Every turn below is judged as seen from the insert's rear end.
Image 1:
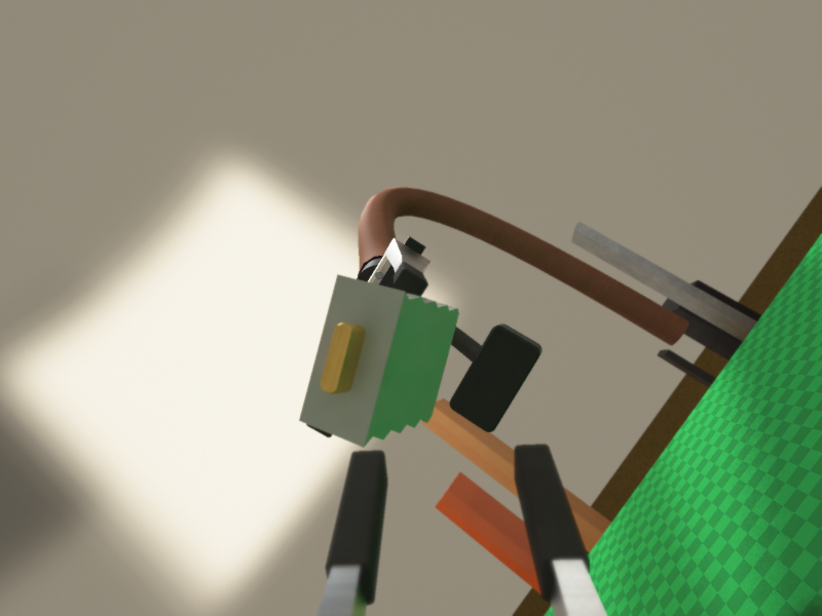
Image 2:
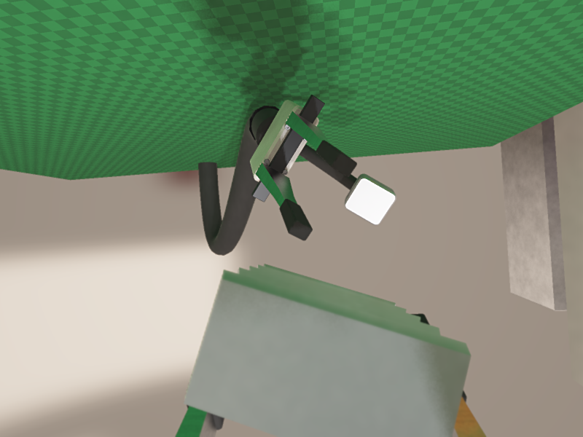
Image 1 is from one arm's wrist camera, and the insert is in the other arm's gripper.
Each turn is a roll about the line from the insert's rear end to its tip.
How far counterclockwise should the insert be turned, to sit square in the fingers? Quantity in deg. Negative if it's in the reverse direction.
19
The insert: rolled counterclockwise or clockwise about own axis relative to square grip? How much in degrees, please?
clockwise, 19°
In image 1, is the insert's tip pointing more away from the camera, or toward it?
toward
